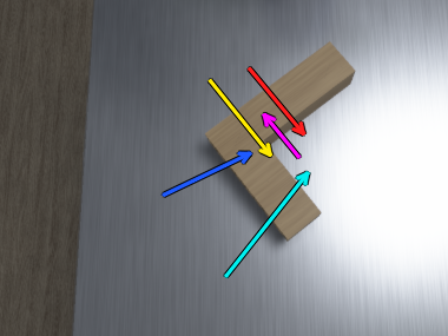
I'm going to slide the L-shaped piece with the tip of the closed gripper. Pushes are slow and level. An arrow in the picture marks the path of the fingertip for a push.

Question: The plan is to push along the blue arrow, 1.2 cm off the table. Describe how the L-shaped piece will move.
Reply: It slides along with almost no turn.
